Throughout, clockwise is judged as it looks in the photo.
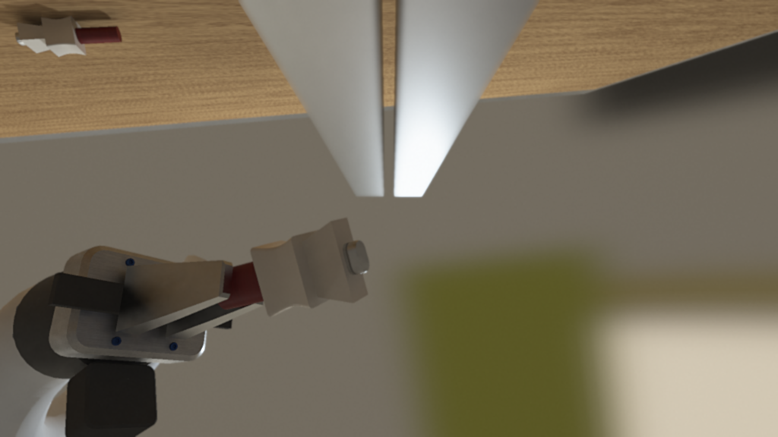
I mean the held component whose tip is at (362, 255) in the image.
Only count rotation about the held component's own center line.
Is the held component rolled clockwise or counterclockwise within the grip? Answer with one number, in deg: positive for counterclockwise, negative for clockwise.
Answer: +25.7
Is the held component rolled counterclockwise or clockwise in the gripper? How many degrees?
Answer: Counterclockwise, 25.7°
